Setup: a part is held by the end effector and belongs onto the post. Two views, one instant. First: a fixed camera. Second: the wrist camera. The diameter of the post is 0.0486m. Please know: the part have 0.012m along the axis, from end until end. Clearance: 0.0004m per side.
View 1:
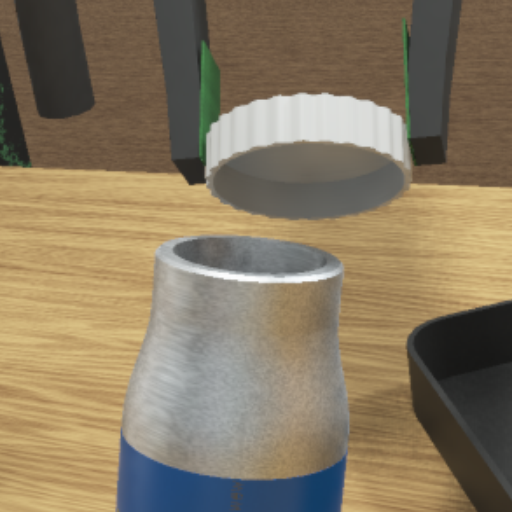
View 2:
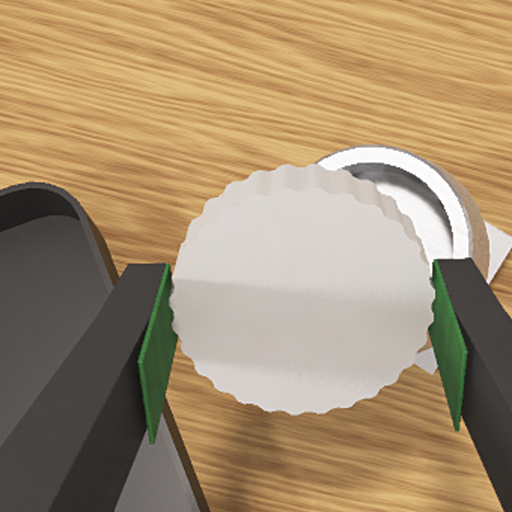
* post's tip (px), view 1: x=249, y=254
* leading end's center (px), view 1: x=308, y=183
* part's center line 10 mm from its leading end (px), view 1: x=307, y=148
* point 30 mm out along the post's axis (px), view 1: x=259, y=138
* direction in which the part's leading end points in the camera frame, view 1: [-0.02, 0.94, -0.34]
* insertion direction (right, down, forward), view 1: [-0.08, 0.97, 0.22]
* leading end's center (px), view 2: x=304, y=280
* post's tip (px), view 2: x=369, y=245
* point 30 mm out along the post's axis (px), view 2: x=352, y=236
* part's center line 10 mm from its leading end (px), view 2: x=304, y=304
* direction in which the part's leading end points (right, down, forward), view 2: [-0.11, -0.50, 0.86]
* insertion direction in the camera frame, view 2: [0.08, 0.01, 1.00]
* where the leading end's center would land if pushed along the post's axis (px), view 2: x=319, y=282
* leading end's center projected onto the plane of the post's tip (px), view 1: x=301, y=254

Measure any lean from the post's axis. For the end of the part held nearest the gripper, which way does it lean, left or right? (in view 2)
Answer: right

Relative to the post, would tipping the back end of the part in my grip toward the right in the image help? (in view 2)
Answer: No

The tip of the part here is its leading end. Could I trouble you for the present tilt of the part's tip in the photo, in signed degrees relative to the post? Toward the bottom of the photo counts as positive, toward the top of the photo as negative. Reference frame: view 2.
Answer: -30.3°

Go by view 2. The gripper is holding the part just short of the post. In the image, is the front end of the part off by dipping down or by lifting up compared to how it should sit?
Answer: up

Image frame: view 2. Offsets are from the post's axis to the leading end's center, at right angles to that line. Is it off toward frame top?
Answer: No
